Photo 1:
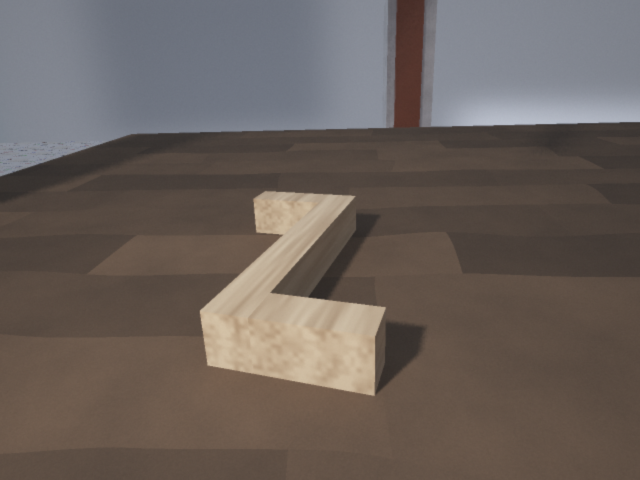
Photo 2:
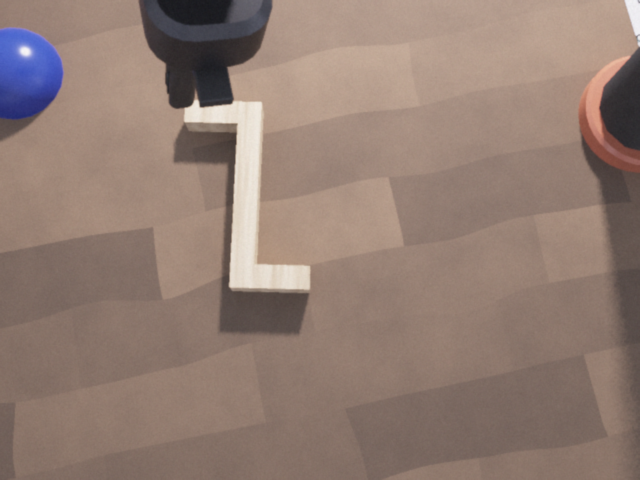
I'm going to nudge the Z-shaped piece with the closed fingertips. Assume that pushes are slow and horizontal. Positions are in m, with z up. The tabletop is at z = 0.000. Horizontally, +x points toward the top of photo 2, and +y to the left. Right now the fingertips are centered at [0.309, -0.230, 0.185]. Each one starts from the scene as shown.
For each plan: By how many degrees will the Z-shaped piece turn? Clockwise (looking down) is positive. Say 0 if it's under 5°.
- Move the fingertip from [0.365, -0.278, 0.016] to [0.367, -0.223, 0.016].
-22
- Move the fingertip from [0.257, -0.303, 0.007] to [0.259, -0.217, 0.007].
28
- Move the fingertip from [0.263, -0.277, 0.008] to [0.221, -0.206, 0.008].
34
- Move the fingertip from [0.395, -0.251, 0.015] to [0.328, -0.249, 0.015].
0
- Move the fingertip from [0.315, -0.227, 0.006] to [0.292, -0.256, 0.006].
0
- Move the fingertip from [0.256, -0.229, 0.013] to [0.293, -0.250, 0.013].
-14
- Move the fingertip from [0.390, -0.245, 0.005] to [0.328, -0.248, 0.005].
0
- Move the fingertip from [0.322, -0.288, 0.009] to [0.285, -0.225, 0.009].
-18
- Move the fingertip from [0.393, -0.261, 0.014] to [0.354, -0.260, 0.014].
0
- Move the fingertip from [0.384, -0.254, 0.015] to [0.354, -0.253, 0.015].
0
